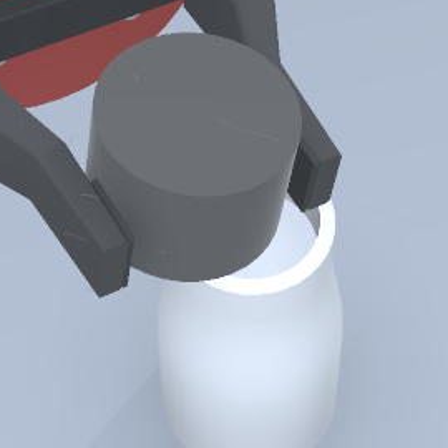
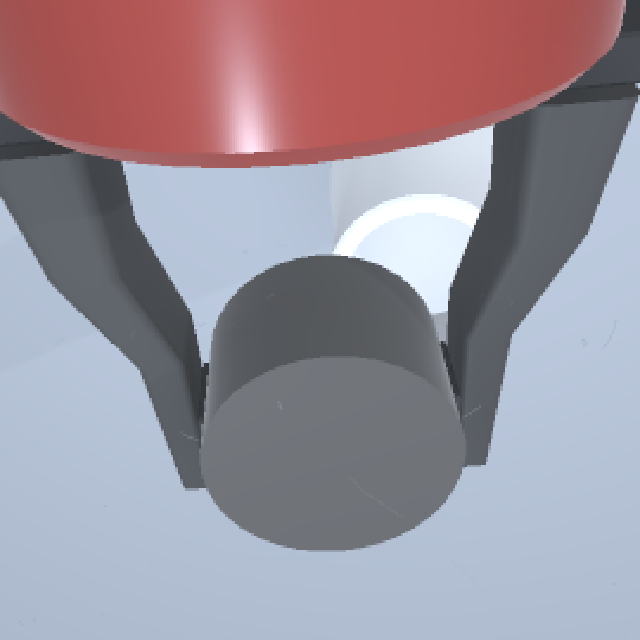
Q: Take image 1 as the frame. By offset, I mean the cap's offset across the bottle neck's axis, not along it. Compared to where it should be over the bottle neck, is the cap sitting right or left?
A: left
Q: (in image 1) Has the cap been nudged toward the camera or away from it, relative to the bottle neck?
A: Toward it
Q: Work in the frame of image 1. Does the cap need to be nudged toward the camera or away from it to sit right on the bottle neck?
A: Away from it
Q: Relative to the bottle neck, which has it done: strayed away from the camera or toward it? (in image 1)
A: toward
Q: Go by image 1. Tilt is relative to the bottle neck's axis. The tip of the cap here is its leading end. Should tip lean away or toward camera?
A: away
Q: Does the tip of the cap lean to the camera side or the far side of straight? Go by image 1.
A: It leans to the camera side, by 5°.
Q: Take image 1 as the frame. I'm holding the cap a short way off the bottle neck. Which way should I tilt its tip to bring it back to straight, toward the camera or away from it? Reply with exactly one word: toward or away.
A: away
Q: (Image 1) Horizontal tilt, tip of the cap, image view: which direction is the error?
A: Left
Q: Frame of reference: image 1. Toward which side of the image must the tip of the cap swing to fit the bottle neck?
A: Right
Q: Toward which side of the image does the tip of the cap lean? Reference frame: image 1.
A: Left
